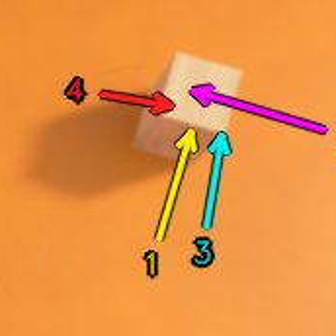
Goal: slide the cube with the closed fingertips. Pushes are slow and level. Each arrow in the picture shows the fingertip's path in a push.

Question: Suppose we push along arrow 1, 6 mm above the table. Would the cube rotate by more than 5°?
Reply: Yes.
